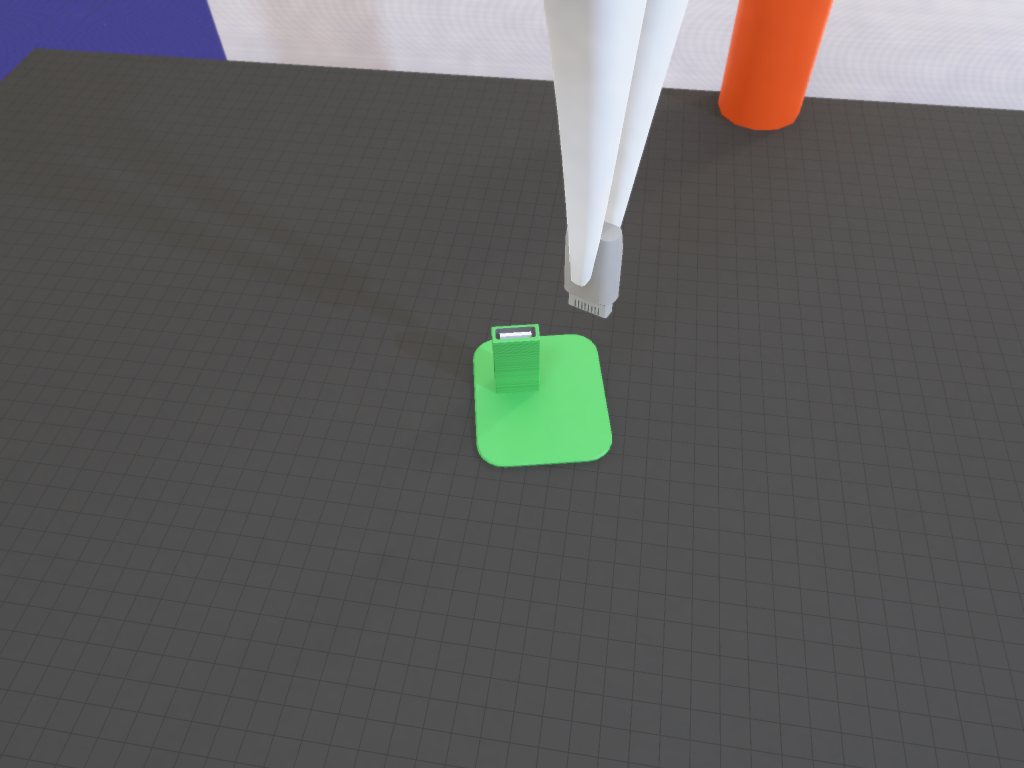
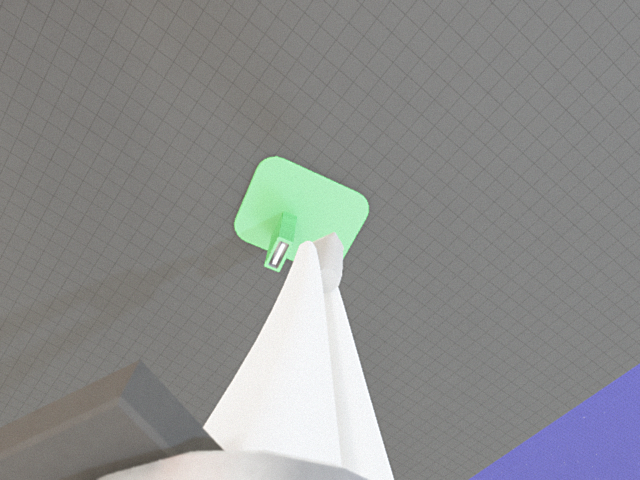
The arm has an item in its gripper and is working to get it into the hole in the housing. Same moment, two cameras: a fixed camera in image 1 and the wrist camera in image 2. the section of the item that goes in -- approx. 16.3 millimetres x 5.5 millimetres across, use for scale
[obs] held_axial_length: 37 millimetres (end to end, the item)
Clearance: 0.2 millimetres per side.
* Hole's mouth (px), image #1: (515, 332)
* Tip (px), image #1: (590, 307)
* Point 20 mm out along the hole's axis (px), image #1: (514, 298)
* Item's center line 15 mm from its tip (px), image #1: (591, 276)
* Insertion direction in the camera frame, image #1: [0.03, 0.61, 0.79]
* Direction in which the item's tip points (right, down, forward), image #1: [0.03, 0.67, 0.75]
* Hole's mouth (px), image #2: (278, 255)
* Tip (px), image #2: (321, 243)
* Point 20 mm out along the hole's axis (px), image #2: (274, 274)
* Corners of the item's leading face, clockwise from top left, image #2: (303, 245), (334, 231), (340, 241), (309, 255)
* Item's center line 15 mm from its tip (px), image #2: (319, 258)
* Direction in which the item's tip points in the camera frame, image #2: [0.07, -0.42, 0.90]
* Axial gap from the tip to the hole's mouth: 25.3 mm
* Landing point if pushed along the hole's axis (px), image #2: (322, 220)
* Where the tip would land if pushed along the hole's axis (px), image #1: (586, 350)

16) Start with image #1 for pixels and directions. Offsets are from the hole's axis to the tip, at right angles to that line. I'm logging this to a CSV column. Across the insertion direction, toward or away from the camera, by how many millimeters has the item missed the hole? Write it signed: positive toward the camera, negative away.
9.0

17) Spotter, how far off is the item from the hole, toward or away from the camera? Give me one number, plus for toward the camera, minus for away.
+9.0 mm

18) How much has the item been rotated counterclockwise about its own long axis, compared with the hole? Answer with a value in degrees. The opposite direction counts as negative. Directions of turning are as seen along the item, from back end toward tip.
-36

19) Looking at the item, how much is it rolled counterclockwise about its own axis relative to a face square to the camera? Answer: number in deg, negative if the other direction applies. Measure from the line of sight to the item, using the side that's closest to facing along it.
-26

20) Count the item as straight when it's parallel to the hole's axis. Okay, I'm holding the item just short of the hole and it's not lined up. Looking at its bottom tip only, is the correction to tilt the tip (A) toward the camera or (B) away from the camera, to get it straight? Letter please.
B

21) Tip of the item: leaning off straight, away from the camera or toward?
Toward

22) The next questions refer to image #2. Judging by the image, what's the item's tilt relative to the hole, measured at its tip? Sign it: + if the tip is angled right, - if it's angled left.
4°

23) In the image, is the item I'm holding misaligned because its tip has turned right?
Yes
